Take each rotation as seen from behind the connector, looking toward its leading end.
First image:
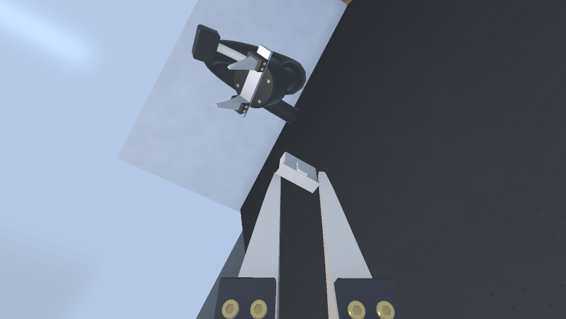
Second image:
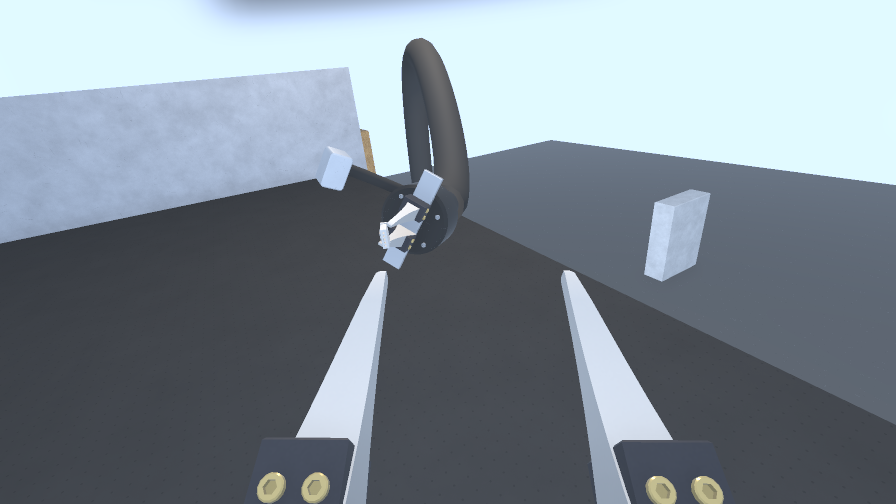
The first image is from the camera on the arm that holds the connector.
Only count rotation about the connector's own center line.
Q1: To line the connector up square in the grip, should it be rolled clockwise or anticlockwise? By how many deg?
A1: anticlockwise, 32°
